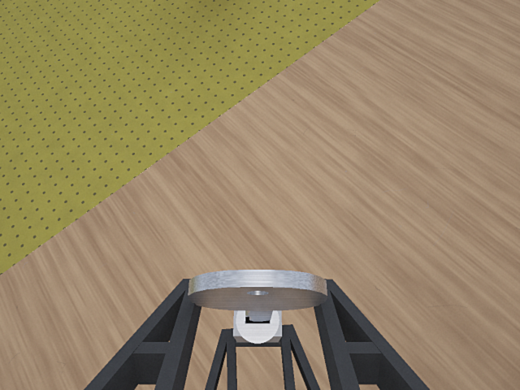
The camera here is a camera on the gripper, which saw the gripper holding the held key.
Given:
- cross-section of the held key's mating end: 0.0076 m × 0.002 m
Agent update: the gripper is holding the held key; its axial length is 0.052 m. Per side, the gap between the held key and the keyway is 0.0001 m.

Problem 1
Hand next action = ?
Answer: It's lined up and straight, so guide it straight in.

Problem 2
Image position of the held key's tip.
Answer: [257, 317]

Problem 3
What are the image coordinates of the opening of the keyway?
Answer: [257, 320]

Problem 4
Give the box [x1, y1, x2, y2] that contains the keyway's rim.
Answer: [245, 316, 270, 323]

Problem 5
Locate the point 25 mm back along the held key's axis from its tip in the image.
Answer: [257, 304]

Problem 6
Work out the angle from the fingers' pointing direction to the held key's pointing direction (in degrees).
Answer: 46

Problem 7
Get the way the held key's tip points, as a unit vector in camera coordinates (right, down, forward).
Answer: [-0.01, 0.43, 0.90]

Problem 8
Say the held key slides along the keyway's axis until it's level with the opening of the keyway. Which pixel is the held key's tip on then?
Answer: [257, 320]

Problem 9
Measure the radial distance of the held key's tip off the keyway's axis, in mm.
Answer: 0.0
